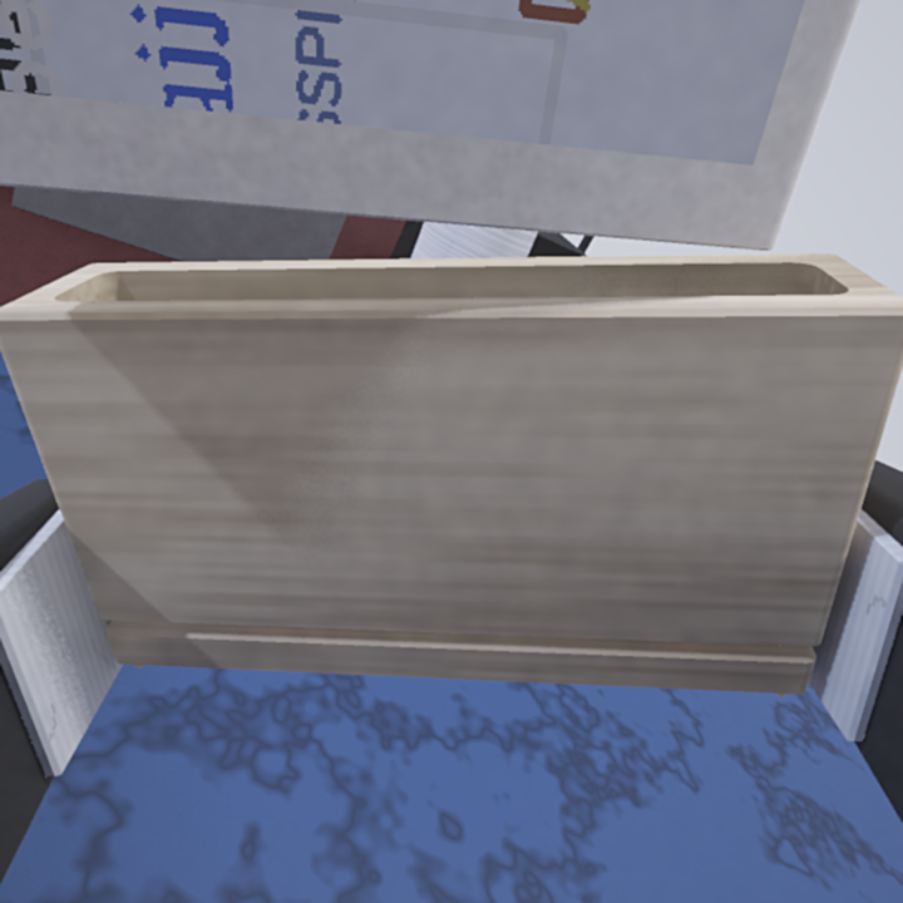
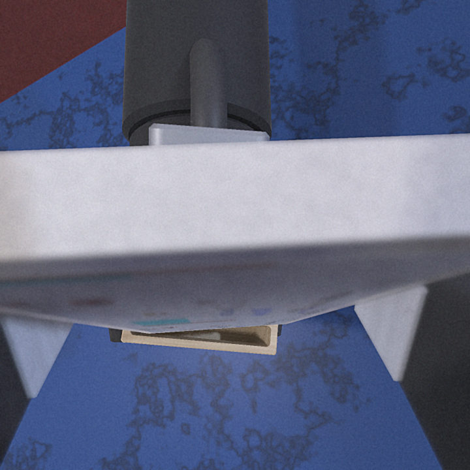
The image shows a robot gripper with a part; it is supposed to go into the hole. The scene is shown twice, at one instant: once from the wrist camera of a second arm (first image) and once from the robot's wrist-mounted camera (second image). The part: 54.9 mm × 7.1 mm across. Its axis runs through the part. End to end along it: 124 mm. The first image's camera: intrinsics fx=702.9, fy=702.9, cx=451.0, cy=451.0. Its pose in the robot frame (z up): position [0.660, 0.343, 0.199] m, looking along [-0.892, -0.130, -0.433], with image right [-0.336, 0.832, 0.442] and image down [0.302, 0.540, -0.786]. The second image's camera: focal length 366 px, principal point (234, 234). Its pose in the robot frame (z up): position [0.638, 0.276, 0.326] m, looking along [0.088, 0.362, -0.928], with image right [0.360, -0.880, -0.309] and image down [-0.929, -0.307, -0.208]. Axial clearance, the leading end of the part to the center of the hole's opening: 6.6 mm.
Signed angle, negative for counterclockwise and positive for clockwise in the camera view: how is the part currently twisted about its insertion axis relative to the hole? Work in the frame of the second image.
-9.0°
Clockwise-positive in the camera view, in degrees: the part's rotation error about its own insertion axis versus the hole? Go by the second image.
-9.0°
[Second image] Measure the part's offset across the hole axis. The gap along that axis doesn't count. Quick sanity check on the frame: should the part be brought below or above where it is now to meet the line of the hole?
Below
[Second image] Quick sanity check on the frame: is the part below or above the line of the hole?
Above
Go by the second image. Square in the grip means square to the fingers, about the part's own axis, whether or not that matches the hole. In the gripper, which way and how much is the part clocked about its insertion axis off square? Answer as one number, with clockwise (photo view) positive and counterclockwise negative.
-1.8°
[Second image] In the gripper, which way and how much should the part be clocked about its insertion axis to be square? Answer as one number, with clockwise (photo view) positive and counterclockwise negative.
1.8°
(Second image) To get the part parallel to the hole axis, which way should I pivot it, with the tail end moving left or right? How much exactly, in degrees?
7.8° right
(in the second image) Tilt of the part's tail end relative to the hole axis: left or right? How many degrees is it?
7.8° left
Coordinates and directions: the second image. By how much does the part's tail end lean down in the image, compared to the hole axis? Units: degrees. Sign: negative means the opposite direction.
-3.6
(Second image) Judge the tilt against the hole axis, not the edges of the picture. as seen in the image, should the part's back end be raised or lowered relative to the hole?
it should be lowered.
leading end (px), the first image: (349, 201)
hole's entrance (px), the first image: (434, 281)
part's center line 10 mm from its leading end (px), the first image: (353, 18)
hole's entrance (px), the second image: (203, 330)
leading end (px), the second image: (217, 319)
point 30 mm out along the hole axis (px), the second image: (212, 333)
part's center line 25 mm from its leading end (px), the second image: (217, 314)
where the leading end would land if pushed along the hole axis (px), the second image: (215, 319)
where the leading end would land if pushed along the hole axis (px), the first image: (360, 301)
